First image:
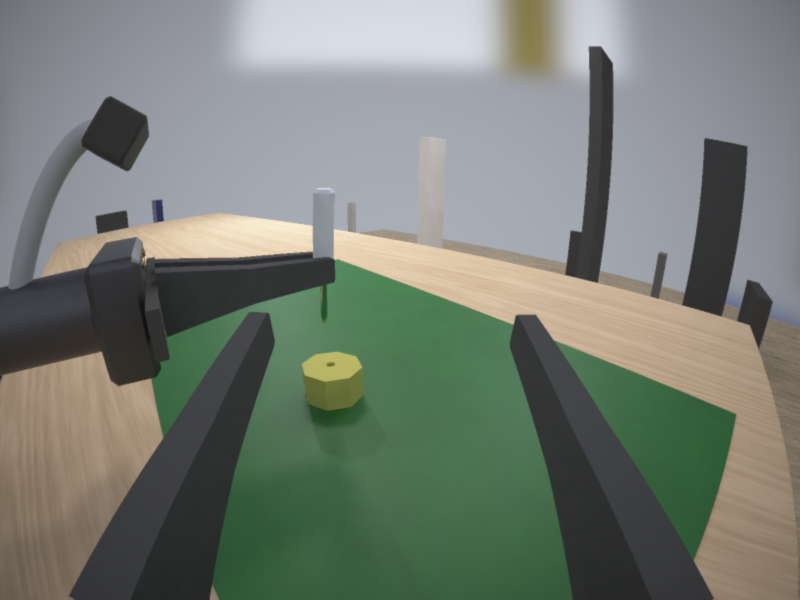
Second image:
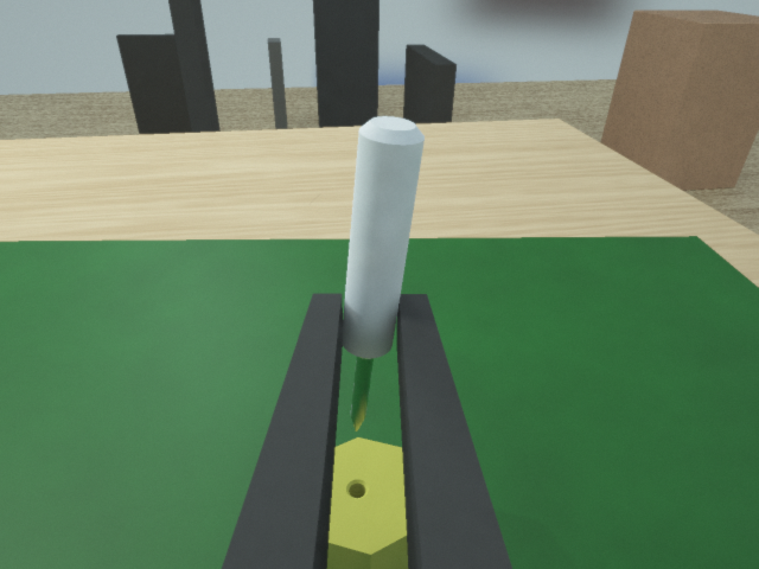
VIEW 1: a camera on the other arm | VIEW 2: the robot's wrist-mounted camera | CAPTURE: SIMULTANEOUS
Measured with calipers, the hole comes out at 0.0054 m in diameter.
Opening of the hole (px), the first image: (330, 364)
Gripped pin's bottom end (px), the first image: (324, 324)
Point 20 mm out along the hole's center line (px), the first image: (328, 337)
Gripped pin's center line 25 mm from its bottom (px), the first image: (323, 288)
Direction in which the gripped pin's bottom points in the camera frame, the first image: [-0.06, 0.91, 0.41]
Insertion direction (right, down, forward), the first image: [-0.02, 0.94, 0.34]
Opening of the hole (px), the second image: (357, 488)
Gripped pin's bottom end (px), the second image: (356, 430)
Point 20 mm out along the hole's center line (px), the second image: (356, 447)
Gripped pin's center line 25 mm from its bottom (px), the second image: (364, 364)
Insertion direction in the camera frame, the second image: [-0.02, 0.84, 0.55]
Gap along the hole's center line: 30 mm
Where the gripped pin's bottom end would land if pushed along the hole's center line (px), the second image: (357, 496)
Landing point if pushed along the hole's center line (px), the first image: (327, 365)

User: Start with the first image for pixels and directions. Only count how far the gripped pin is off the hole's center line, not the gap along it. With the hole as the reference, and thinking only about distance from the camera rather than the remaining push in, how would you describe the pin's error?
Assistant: Closer to the camera than the target

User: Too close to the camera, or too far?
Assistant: Too close.

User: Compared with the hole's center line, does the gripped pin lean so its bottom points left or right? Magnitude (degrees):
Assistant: 2 degrees left

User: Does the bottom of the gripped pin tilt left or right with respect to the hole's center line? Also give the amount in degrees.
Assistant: 2 degrees left

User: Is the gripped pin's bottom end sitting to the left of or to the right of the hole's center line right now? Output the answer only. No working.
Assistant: Left

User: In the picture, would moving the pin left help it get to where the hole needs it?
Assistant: No

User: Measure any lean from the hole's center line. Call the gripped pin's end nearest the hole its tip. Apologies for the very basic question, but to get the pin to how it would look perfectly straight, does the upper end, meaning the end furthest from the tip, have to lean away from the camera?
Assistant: Yes

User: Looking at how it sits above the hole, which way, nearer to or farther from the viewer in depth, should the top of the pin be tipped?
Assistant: Away from the viewer

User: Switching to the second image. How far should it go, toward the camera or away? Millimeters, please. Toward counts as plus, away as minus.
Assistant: -3 mm

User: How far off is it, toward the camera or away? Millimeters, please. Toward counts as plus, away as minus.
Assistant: +3 mm

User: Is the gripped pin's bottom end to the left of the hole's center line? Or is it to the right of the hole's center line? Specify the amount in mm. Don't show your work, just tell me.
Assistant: 0 mm
